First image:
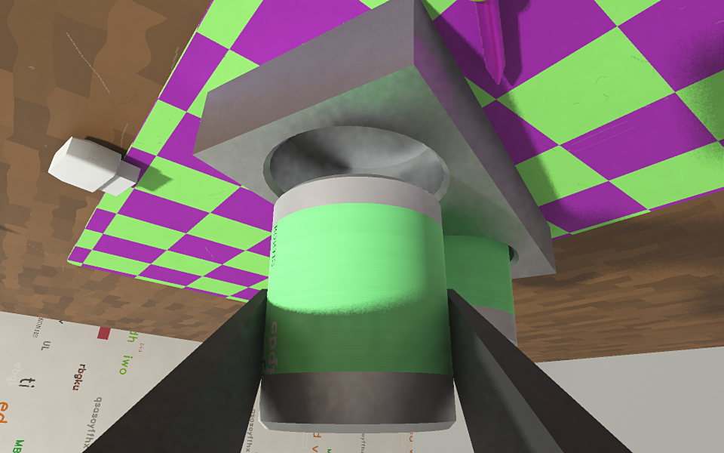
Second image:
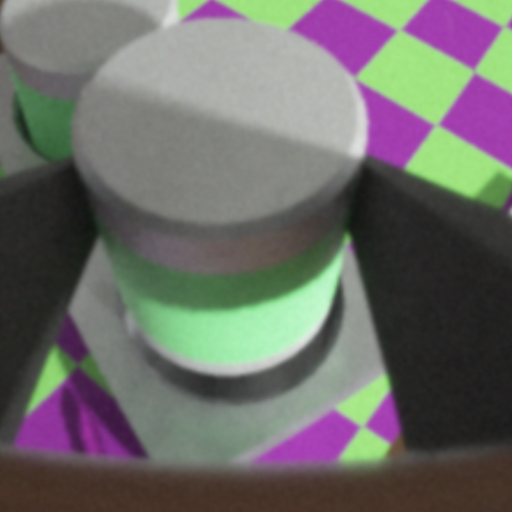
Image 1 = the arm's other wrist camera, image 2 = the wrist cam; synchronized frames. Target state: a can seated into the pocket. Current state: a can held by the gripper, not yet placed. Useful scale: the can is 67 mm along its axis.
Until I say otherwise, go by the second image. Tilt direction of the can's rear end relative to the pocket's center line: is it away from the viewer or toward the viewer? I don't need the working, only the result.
Away

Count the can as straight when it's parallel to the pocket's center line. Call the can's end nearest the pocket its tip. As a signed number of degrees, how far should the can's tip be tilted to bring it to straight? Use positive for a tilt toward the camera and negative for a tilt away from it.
-3°

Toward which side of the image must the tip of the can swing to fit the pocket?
Left

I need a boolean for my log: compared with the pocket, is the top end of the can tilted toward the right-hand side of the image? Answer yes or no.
no
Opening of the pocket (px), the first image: (356, 183)
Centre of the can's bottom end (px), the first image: (357, 209)
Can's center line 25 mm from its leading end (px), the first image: (357, 282)
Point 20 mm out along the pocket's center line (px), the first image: (352, 236)
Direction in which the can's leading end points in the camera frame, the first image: [0.00, -0.93, 0.36]
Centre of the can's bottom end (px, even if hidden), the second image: (228, 279)
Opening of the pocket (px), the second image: (230, 295)
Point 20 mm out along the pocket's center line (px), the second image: (232, 263)
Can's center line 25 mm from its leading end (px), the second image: (224, 229)
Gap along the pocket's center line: 0.010 m
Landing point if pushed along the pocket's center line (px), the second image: (227, 295)
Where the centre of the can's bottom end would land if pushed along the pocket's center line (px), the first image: (358, 183)

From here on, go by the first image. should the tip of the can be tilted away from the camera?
yes
